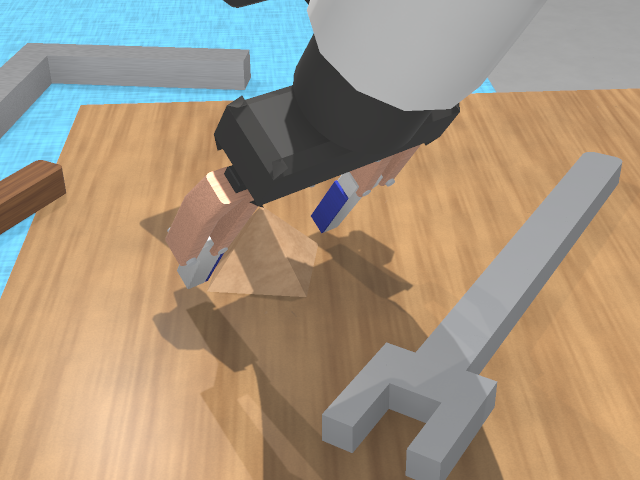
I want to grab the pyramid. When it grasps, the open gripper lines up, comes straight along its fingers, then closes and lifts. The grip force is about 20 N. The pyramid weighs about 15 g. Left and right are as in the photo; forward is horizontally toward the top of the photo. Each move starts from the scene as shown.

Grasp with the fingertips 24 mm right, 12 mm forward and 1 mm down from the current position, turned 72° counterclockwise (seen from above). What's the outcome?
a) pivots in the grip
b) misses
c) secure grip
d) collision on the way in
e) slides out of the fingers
b

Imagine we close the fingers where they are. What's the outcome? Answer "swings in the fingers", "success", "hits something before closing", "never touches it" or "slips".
slips

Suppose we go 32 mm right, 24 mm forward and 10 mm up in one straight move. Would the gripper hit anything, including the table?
Yes
